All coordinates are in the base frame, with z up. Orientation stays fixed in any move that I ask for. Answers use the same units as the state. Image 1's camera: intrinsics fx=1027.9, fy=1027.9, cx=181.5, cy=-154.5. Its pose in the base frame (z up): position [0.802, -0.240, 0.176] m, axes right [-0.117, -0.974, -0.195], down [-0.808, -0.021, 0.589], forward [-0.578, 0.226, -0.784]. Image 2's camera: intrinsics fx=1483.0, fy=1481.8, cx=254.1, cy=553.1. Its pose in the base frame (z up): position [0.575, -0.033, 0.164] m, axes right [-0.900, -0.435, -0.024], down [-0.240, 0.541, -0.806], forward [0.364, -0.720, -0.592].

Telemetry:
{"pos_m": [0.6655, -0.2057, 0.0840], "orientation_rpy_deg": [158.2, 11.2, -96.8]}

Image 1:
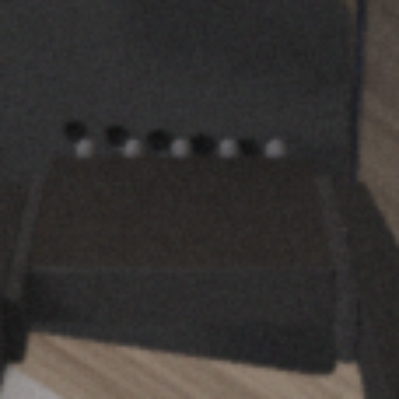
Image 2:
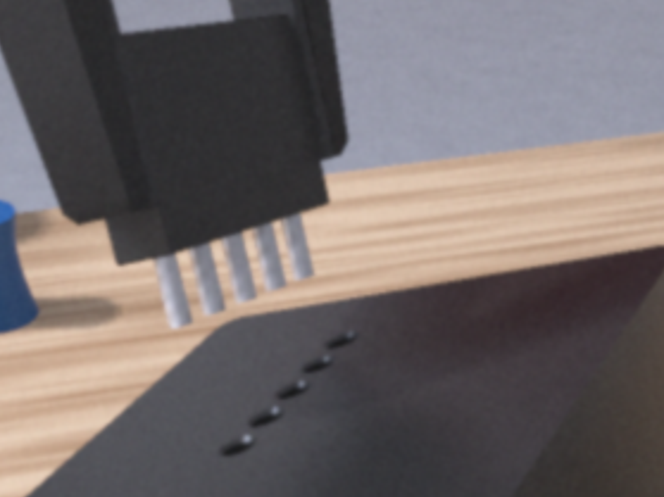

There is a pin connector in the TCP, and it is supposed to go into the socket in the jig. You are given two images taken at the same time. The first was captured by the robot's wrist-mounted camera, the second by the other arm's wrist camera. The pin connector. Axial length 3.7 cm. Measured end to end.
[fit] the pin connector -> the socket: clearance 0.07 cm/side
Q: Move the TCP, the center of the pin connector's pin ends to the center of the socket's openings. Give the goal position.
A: [0.6552, -0.1986, 0.0756]
